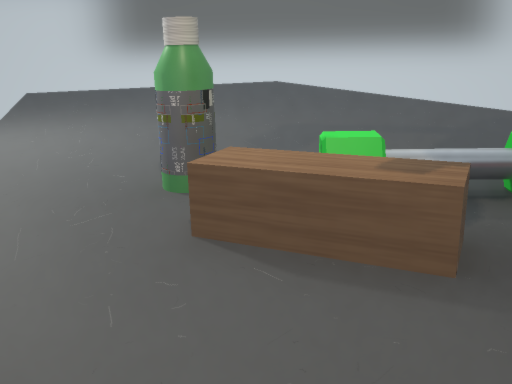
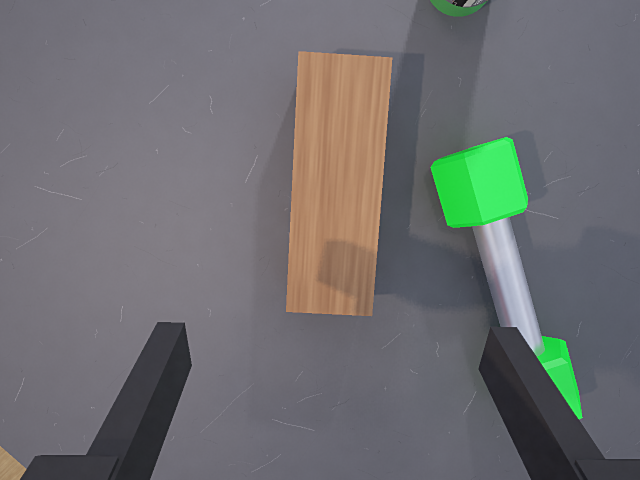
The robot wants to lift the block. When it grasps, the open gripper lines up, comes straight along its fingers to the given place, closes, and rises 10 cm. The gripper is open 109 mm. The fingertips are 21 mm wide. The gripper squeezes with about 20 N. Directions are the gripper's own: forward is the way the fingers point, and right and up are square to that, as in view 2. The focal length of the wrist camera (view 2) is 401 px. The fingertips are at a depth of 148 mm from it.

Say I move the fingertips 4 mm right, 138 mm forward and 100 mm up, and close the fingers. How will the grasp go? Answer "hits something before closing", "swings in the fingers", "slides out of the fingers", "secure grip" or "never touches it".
never touches it

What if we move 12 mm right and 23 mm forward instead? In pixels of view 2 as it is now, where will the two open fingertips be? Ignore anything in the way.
(233, 306) and (492, 310)

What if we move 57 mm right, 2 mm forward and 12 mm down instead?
(342, 365) and (619, 368)

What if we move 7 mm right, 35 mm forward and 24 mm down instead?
(231, 331) and (460, 334)

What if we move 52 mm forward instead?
(219, 268) and (444, 272)
